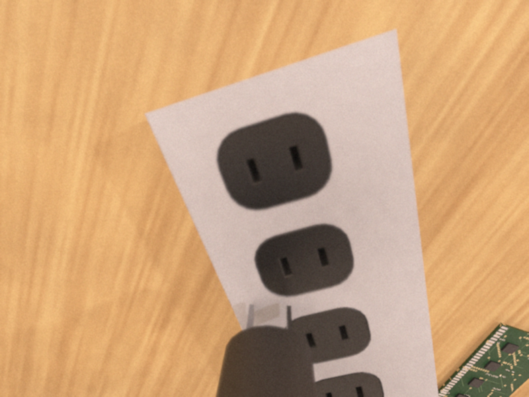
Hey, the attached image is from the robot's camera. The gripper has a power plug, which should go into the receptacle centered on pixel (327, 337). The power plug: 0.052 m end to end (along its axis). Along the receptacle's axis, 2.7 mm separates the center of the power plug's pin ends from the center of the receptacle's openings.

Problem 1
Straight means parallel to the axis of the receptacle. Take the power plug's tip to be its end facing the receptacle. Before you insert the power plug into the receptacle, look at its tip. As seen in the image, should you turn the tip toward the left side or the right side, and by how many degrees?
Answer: The left side, 2.8 degrees
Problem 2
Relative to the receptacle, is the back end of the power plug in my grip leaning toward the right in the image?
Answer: No
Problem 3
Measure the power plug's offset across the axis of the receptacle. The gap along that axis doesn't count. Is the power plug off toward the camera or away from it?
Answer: toward
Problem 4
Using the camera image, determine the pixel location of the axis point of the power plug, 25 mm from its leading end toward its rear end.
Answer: (267, 382)
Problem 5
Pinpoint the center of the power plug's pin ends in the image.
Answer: (270, 311)
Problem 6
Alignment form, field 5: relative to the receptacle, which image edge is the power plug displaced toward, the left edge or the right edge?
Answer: Left edge
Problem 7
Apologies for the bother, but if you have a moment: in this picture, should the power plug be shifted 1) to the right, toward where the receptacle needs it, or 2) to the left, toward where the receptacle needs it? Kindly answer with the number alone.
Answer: 1
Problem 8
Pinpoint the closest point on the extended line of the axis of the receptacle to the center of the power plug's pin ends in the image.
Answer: (328, 343)
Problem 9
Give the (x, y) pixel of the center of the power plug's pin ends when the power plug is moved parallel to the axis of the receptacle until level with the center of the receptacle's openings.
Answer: (270, 305)
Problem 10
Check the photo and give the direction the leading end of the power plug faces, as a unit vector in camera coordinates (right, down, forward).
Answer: [0.05, -0.39, 0.92]
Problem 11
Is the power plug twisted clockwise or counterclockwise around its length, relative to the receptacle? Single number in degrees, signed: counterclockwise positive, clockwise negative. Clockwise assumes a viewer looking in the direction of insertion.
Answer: -17.2
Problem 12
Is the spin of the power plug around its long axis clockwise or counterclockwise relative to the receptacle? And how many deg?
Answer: clockwise, 17.2°
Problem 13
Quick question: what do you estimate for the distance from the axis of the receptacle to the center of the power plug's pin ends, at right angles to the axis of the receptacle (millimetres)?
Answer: 26 mm
